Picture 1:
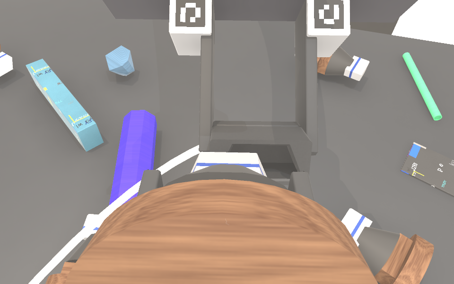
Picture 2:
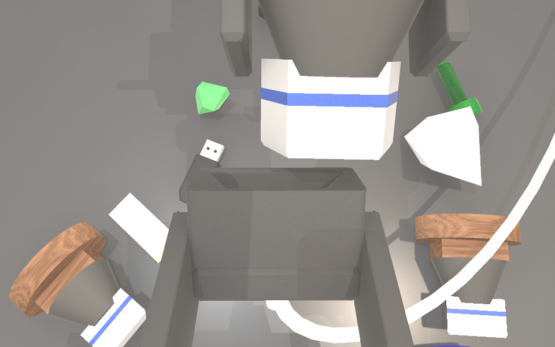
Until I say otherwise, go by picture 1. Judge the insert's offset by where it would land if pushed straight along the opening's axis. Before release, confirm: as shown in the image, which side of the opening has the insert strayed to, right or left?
Left
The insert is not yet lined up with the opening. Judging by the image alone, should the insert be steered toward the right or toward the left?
Toward the right
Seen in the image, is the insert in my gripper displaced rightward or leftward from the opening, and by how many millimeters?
Leftward, 12 mm
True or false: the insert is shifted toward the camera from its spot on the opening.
True
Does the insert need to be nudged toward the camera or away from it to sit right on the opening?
Away from it
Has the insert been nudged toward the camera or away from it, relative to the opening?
Toward it
